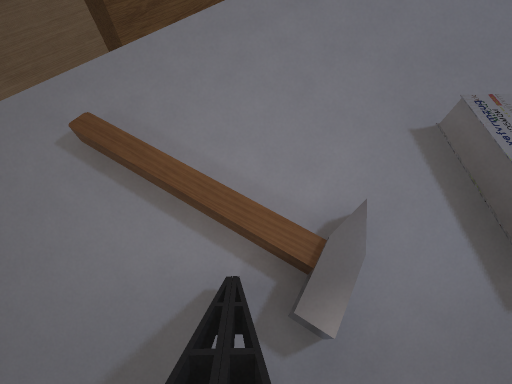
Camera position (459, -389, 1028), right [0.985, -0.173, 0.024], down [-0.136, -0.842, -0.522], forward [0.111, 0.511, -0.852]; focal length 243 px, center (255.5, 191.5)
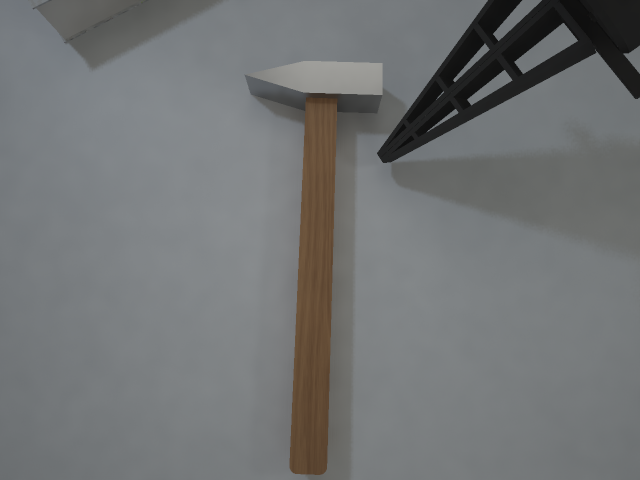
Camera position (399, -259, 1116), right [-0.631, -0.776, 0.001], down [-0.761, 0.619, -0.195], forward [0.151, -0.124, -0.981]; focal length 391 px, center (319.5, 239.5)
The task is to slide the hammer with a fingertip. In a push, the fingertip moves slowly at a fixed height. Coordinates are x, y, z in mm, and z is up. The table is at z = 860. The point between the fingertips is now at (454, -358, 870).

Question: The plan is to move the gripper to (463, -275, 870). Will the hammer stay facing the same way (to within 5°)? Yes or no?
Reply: No

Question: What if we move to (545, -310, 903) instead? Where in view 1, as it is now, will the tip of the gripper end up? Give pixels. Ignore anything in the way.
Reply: (361, 170)

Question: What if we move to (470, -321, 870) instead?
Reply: (249, 224)
